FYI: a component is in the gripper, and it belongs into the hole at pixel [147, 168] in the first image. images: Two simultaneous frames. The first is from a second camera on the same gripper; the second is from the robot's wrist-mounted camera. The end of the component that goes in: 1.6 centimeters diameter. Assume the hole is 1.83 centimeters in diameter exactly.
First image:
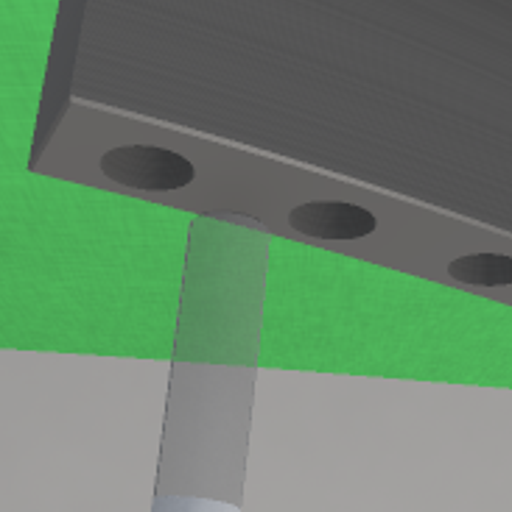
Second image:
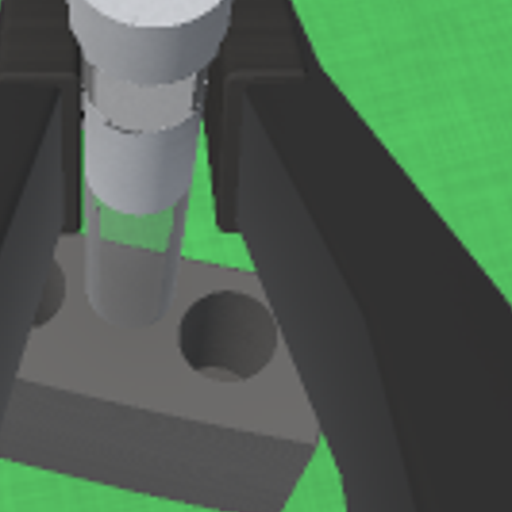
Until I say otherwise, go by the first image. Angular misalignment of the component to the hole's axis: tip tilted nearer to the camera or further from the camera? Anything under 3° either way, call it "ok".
ok
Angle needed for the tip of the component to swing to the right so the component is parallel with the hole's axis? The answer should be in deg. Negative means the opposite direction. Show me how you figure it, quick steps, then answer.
Tip at [230, 226]
50 mm back along its center line: [200, 474]
If it were straight, that would be at [205, 475]
The difference has a component of 4.8 px to the left
At about 5.49 px/mm, that's 4.8 / 5.49 = 0.9 mm
Its tail end leans asin(0.9 / 50) = 1° that way, so its tip points to the right
So: -1
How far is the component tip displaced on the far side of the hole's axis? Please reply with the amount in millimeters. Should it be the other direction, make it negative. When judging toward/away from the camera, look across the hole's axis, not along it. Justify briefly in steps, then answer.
The first image: tip at [230, 226], hole at [147, 168]
The second image: tip at [131, 289], hole at [228, 336]
Let g be the gap along the axis, d the offset away from the first image's camera, and s the offset to the right in the first image
s ≈ 17.2 mm
In the first image it looks 9.2 mm out along the axis: 0.88 g + 0.47 d - 0.02 s = 9.2
In the second image it looks 4.9 mm out along the axis: 0.32 g + 0.9 d - 0.29 s = 4.9
Solving: g = 6.1 mm, d = 8.8 mm
So: 8.8
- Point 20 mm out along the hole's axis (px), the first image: [134, 263]
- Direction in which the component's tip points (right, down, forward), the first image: [0.13, -0.96, 0.24]
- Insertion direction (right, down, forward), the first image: [0.12, -0.97, 0.22]
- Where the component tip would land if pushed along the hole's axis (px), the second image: [130, 301]
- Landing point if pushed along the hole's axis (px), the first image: [232, 198]
